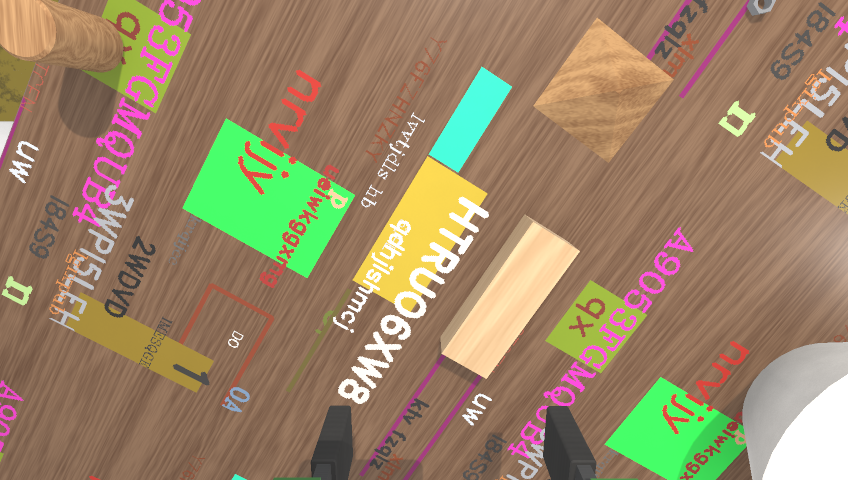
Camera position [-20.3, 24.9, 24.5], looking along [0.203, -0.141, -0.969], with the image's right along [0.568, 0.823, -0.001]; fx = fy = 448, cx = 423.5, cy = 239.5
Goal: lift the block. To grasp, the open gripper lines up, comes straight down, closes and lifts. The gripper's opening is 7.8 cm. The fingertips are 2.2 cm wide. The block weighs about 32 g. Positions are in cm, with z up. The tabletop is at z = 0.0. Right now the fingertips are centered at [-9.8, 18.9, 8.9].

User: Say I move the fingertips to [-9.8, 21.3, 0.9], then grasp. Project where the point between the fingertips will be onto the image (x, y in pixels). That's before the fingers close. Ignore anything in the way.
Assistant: [476, 318]

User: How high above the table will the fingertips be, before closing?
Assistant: 0.9 cm

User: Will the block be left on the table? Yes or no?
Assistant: No

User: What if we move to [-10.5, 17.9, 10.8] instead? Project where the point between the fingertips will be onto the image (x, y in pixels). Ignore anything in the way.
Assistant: [417, 467]

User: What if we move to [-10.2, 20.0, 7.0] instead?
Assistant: [461, 386]

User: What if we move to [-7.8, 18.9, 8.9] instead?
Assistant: [474, 465]

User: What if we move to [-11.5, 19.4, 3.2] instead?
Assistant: [432, 331]

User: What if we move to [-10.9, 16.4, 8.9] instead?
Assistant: [381, 443]

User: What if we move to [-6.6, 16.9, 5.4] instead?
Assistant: [447, 450]

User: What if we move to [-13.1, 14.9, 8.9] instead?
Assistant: [319, 422]
